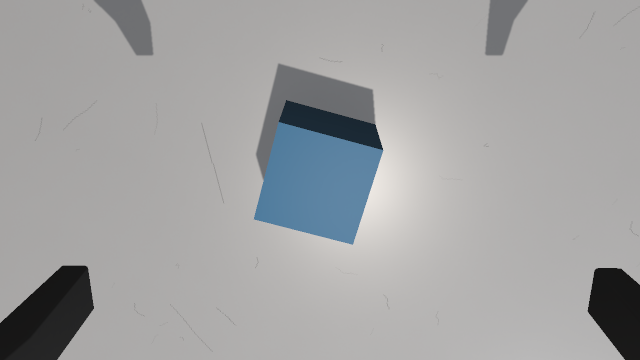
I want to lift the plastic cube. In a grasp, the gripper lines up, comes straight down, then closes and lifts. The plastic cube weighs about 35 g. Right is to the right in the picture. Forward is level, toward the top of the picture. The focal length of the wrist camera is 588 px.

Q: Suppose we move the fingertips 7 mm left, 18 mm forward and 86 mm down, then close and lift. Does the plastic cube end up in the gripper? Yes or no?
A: No

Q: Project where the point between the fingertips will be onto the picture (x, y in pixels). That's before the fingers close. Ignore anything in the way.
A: (313, 113)

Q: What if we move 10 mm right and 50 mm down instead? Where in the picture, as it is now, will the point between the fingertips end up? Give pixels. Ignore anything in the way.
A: (371, 202)

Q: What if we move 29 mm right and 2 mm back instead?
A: (479, 297)

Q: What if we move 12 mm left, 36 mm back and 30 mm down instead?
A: (292, 348)

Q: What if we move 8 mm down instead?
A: (338, 270)
